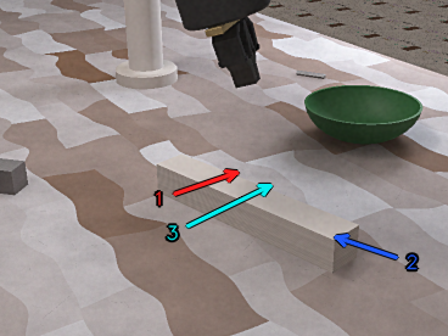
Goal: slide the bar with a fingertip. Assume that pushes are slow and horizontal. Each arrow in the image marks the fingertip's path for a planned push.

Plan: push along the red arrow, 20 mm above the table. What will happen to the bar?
It slides, and turns clockwise by about 30° (seen from above).
